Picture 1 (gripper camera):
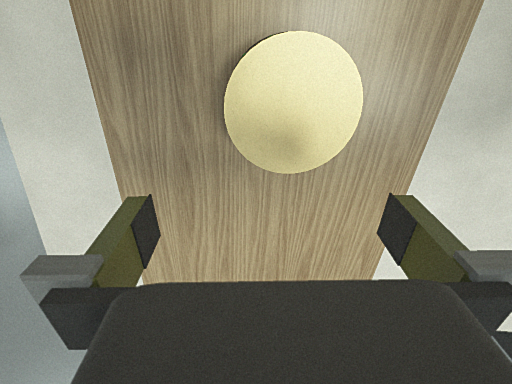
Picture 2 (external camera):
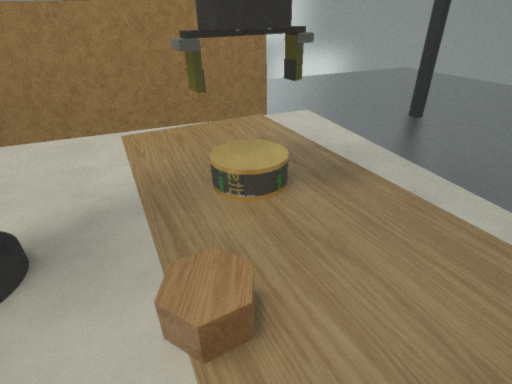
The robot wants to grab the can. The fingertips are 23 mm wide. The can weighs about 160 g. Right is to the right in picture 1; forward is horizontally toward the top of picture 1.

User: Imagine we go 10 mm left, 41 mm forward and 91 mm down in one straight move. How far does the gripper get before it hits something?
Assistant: About 72 mm
